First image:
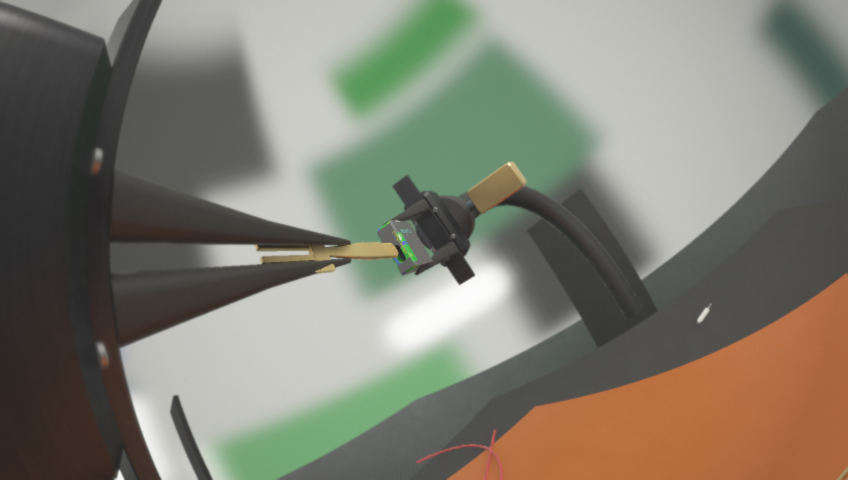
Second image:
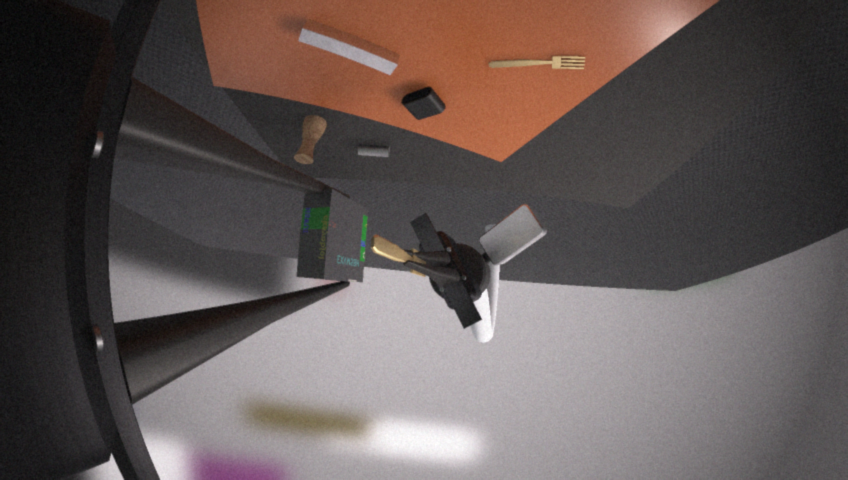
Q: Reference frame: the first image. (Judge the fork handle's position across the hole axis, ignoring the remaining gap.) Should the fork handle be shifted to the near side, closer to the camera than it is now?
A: No
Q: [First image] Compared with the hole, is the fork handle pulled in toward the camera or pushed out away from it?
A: Pulled in
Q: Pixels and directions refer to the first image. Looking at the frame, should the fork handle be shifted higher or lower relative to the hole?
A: Lower
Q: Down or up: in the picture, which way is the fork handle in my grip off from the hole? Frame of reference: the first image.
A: up
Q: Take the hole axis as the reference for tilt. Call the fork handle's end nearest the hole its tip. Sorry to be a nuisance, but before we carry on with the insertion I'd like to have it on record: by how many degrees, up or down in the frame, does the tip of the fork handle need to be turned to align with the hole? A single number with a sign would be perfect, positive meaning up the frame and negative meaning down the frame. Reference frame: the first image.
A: +2°
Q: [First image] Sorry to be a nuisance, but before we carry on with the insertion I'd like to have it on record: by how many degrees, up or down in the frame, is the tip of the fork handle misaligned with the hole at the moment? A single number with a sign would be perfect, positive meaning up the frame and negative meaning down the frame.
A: -2°
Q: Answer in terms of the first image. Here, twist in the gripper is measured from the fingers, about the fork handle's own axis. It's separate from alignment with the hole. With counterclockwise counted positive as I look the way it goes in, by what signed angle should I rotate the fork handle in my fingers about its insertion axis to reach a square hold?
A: -29°
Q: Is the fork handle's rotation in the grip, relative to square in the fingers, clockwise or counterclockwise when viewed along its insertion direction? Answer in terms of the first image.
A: Counterclockwise
